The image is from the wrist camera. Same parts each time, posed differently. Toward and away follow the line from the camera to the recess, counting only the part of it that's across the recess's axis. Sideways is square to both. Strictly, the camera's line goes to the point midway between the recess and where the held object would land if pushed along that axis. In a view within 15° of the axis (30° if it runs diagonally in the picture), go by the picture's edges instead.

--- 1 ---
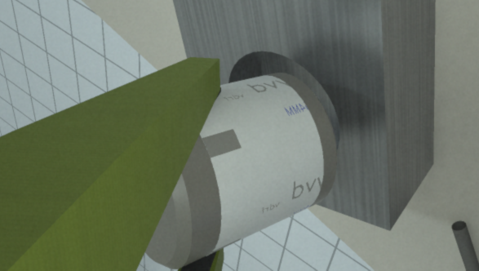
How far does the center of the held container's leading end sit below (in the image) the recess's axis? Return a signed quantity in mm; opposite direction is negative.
7.8
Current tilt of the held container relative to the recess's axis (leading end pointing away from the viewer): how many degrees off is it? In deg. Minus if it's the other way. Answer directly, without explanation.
-3
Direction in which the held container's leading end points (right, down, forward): [0.72, -0.18, 0.67]

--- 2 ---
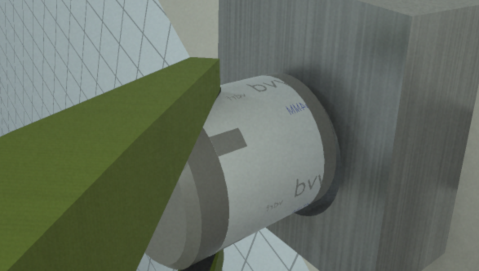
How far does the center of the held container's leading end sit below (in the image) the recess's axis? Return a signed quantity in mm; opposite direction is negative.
-1.9
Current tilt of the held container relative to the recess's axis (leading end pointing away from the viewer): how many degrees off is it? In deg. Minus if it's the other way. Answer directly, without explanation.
2
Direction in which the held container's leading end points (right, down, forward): [0.66, -0.18, 0.72]

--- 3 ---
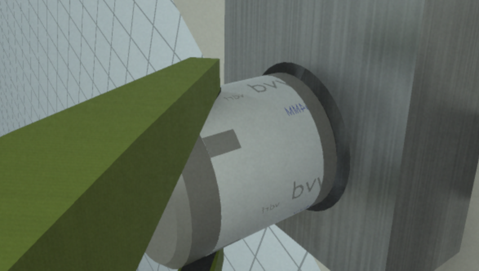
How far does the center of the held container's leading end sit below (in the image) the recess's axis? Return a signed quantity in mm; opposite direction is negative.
0.0
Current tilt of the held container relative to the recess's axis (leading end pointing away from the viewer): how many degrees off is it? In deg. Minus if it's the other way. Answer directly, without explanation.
0
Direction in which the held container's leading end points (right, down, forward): [0.72, -0.18, 0.67]

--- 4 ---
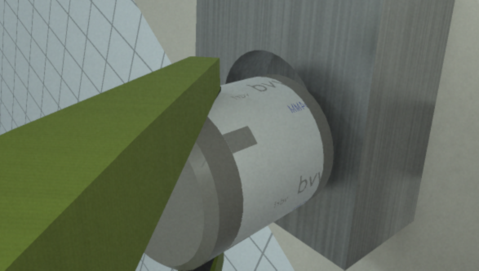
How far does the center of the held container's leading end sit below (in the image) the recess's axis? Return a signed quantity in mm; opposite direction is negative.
6.5
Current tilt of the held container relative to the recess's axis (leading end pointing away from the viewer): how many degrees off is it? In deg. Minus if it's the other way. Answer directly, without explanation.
6
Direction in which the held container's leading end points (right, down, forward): [0.56, -0.17, 0.81]

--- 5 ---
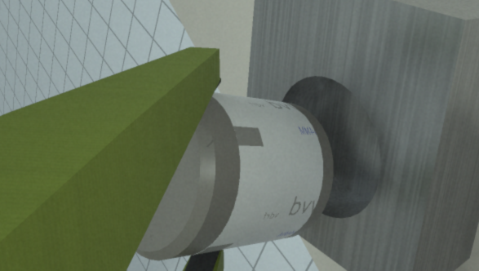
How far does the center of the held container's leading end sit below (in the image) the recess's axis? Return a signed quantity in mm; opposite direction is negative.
1.9
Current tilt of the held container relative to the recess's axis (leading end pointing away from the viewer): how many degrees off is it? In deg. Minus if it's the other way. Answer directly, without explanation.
12
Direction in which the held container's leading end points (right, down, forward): [0.58, 0.14, 0.80]

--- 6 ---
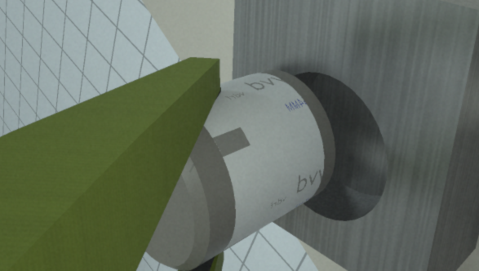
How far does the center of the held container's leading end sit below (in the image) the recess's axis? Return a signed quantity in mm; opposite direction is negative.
-7.4
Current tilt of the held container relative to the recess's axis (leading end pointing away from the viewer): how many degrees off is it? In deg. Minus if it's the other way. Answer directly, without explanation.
-1
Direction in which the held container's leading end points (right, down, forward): [0.62, -0.22, 0.75]

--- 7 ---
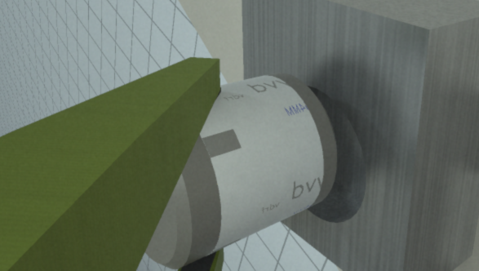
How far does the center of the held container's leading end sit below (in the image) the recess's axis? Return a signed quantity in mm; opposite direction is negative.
-6.2
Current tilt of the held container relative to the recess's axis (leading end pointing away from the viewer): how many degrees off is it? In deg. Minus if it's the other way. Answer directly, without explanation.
2
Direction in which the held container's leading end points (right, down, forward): [0.72, -0.18, 0.67]

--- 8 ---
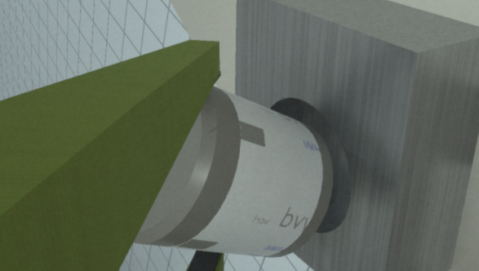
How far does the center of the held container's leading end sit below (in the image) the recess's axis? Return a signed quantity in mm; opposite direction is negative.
3.8
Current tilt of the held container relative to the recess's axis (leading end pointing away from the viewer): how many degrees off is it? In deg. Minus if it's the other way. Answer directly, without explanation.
20
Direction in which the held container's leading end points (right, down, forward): [0.58, 0.34, 0.74]
